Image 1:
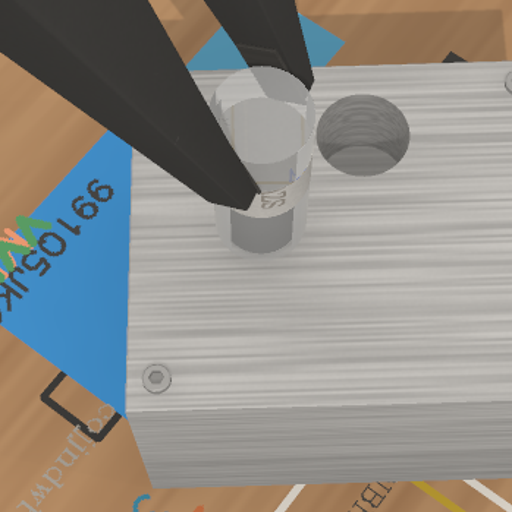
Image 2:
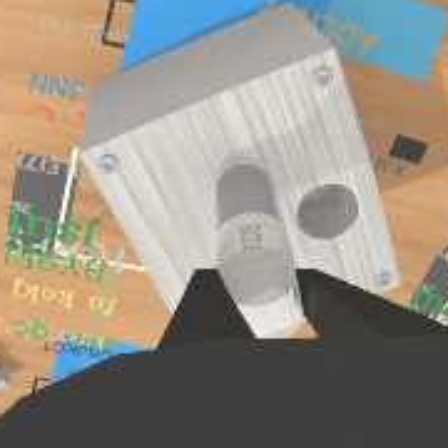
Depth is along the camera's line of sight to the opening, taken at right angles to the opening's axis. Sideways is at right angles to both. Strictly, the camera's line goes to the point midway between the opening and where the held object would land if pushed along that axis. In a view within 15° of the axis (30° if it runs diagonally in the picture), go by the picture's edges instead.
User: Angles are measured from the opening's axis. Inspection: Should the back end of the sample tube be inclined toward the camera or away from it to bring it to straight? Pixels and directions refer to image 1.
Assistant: The back end should be inclined 4.9° away from the camera.
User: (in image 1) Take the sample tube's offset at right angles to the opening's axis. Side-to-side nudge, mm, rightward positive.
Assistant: 19.3 mm
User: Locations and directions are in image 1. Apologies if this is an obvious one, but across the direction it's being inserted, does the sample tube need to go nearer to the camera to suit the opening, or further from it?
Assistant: further
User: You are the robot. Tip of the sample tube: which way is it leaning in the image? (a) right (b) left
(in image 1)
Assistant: b
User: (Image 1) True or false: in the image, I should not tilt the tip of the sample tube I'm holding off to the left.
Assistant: True
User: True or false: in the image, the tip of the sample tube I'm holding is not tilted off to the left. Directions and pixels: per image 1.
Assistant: False
